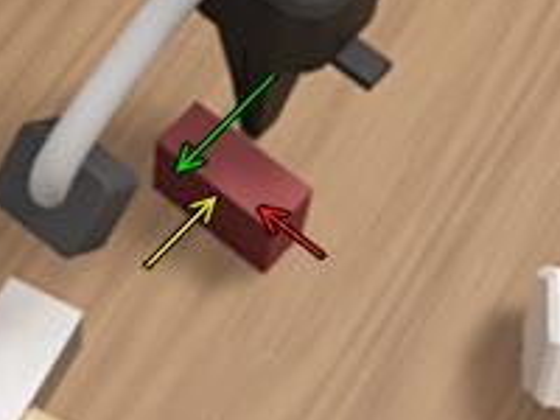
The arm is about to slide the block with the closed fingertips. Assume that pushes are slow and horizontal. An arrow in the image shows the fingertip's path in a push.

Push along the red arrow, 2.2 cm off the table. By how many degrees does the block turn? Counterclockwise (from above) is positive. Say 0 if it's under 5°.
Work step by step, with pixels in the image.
The push goes from (321, 255) to (262, 209).
In the image, it goes mostly left.
The center of mass is at (230, 188).
The push's line passes through the center of mass.
Pushing left, through the center of mass, slides it with almost no turn.
Answer: 0
